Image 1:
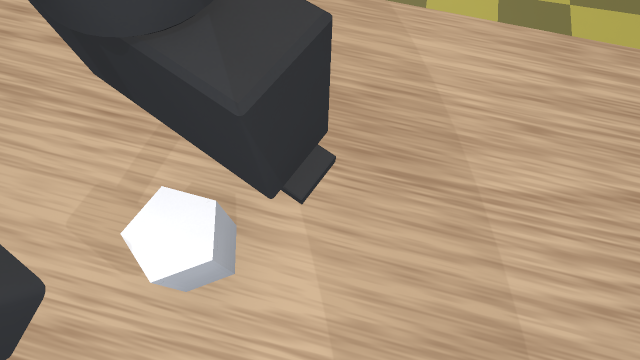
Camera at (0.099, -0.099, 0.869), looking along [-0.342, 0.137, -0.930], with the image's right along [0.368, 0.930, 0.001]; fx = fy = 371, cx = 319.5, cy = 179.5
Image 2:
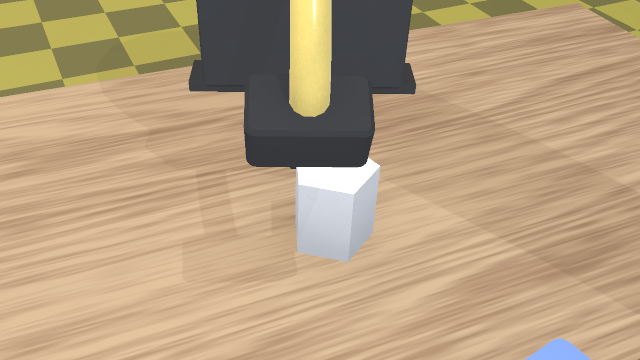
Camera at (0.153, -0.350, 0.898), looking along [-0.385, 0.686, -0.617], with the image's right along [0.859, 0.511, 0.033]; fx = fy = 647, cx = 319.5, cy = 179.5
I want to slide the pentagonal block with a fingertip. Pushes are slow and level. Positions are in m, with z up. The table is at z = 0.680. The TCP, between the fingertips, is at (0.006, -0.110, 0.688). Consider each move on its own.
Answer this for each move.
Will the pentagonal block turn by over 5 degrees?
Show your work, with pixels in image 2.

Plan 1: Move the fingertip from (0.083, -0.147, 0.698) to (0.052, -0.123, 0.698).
Center of mass: (332, 201)
Path: (402, 242) to (365, 191)
Looking along the push, its line passes 0.020 m right of the center of mass.
Pushing on the right turns it counterclockwise.
Answer: Yes.

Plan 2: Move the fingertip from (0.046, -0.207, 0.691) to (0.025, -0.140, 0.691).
Center of mass: (332, 201)
Path: (257, 307) to (301, 201)
Looking along the push, its line passes 0.017 m left of the center of mass.
Pushing on the left turns it clockwise.
Answer: Yes.

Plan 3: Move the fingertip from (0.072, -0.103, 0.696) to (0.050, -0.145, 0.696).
Center of mass: (332, 201)
Path: (419, 187) to (340, 218)
Looking along the push, its line passes 0.007 m left of the center of mass.
Pushing on the left turns it clockwise.
Answer: Yes.

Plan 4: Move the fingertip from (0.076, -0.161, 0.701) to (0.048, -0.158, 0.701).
Center of mass: (332, 201)
Path: (375, 252) to (323, 223)
Looking along the push, its line passes 0.015 m left of the center of mass.
Pushing on the left turns it clockwise.
Answer: Yes.

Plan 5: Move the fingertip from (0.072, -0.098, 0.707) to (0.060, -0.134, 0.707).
Center of mass: (332, 201)
Path: (426, 164) to (371, 194)
Looking along the push, its line passes 0.013 m left of the center of mass.
Pushing on the left turns it clockwise.
Answer: Yes.
